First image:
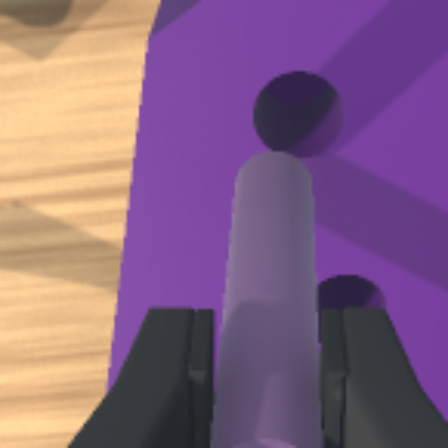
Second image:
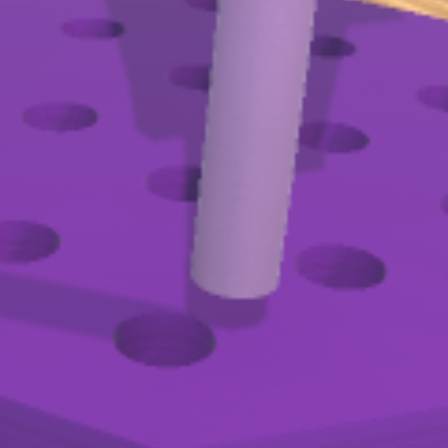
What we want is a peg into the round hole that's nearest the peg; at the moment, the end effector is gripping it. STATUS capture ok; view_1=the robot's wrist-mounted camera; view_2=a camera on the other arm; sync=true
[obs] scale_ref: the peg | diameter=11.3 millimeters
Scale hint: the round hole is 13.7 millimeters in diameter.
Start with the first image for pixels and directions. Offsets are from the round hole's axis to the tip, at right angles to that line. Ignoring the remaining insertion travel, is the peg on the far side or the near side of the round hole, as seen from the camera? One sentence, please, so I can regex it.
It is on the far side.

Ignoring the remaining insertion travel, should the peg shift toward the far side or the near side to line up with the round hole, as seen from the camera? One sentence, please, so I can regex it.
It should shift toward the near side.

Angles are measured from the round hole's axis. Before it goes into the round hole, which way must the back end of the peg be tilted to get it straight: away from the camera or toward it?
The back end must be tilted 2° toward the camera.

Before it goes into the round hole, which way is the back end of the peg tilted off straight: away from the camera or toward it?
The back end is tilted 2° away from the camera.

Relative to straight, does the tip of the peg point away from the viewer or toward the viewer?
toward

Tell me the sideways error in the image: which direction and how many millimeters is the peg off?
Left, 4.0 mm
